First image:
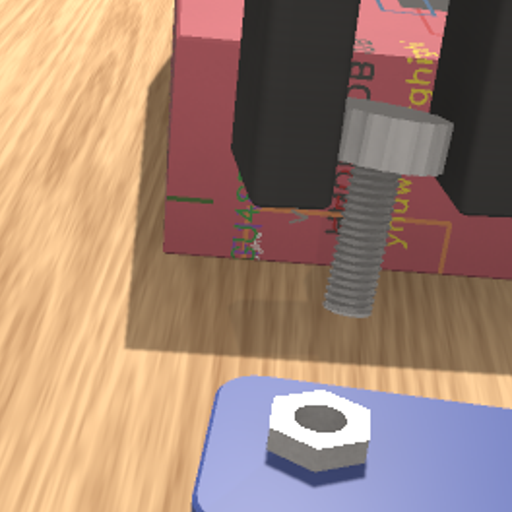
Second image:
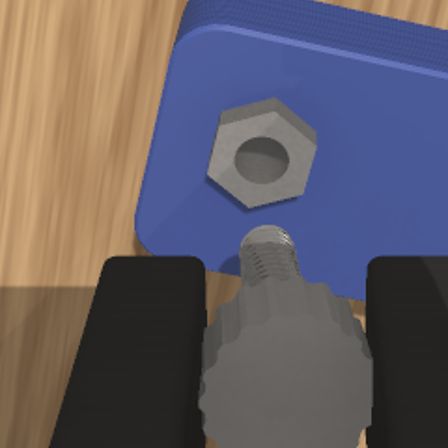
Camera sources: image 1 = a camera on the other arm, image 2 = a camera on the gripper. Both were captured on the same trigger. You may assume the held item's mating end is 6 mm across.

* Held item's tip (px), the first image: (346, 310)
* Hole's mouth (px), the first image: (320, 418)
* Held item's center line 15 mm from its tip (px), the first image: (374, 181)
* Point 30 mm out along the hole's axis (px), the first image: (356, 186)
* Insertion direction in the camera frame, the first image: [-0.11, 0.82, 0.56]
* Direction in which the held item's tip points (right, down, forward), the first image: [-0.18, 0.90, 0.39]
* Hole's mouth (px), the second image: (261, 160)
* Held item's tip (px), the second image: (266, 249)
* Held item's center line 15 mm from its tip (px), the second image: (280, 337)
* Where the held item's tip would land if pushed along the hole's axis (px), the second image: (269, 165)
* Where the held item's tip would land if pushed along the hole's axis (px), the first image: (329, 421)

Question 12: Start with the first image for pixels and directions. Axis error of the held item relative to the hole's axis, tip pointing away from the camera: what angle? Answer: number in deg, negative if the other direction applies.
-11

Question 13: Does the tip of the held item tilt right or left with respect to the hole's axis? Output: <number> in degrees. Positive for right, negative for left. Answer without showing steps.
-3

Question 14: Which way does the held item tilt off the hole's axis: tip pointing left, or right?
Left

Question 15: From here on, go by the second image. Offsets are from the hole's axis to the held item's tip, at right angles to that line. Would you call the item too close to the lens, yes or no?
No

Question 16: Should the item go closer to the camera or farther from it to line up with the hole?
Closer
